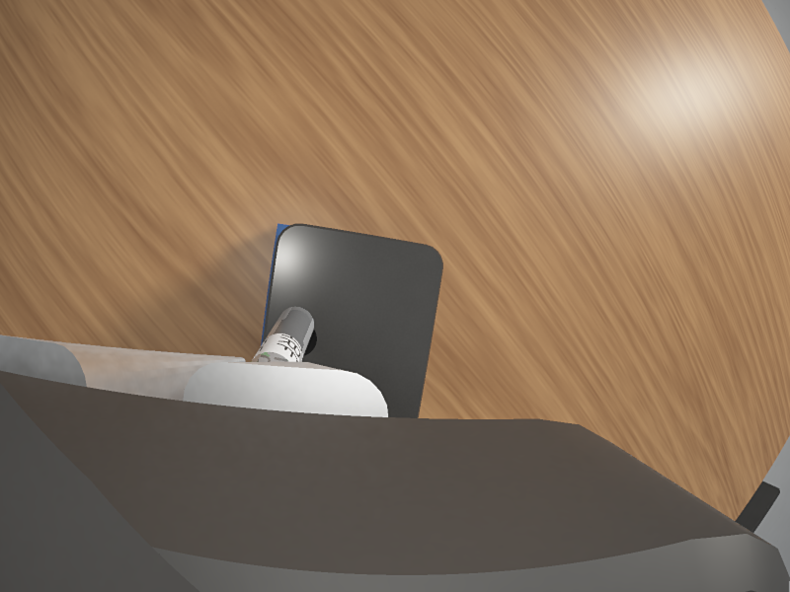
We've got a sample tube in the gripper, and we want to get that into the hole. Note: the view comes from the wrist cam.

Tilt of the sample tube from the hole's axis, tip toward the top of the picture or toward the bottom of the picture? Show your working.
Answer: Tip at (296, 322)
30 mm back along its center line: (281, 353)
If it were straight, that would be at (300, 336)
The difference has a component of 17.1 px toward the bottom of the picture
At about 3.12 px/mm, that's 17.1 / 3.12 = 5.5 mm
Its back end leans asin(5.5 / 30) = 11° that way, so its tip points toward the top of the picture
Answer: Up
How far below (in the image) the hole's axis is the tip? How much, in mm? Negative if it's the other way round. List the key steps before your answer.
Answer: Tip at (296, 322), hole at (298, 338)
Gap along the axis ≈ 8.3 mm
Pushed straight in, it lands at (296, 319)
Its miss has a component of 19.2 px toward the top of the picture
Scale that way ≈ 2.49 px/mm
Offset = 19.2 / 2.49 = 7.7 mm
Answer: -7.7
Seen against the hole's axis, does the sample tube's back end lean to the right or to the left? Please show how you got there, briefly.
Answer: Tip at (296, 322)
30 mm back along its center line: (281, 353)
If it were straight, that would be at (300, 336)
The difference has a component of 19.7 px to the left
At about 3.16 px/mm, that's 19.7 / 3.16 = 6.2 mm
Its back end leans asin(6.2 / 30) = 12° that way, so its tip points to the right
Answer: Left
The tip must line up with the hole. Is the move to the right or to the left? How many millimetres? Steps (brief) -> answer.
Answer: Tip at (296, 322), hole at (298, 338)
Gap along the axis ≈ 8.3 mm
Pushed straight in, it lands at (296, 319)
Its miss has a component of 1.9 px to the left
Scale that way ≈ 2.5 px/mm
Offset = 1.9 / 2.5 = 0.8 mm
Answer: 0.8 mm right
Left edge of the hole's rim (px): (280, 339)
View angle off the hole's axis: 11°
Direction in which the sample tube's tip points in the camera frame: [-0.04, -0.27, 0.96]
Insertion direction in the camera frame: [-0.25, -0.09, 0.96]
